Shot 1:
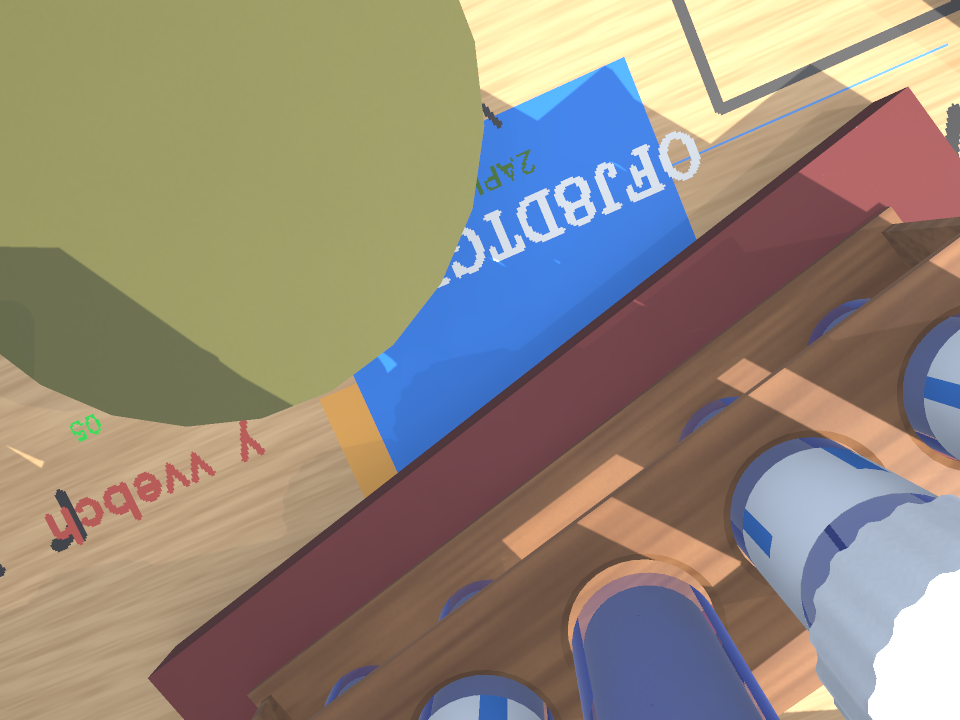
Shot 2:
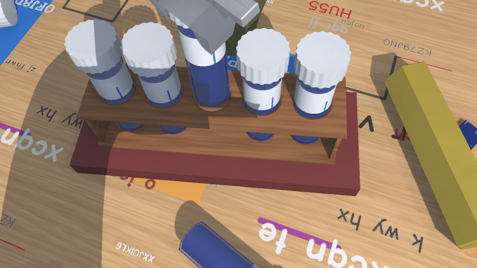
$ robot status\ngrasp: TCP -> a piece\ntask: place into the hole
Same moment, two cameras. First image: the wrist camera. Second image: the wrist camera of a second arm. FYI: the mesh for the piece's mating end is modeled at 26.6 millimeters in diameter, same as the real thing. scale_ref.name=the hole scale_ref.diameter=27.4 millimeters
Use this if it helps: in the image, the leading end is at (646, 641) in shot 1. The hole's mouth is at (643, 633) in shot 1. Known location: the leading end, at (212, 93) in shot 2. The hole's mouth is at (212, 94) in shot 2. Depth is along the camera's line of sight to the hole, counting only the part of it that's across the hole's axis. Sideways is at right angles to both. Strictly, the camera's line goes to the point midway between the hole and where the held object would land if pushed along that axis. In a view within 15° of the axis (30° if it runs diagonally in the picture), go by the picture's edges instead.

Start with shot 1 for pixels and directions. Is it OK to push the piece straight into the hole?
Yes. It's lined up and straight, so guide it straight in.
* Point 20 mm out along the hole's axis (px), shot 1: (667, 696)
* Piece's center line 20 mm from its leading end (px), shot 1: (670, 707)
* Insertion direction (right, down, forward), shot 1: [0.04, -0.13, 0.99]
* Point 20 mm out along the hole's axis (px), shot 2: (209, 79)
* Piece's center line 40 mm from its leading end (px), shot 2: (206, 59)
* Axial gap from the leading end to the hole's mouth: 2.4 mm
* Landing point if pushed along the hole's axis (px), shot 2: (212, 95)
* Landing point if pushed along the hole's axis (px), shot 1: (643, 634)
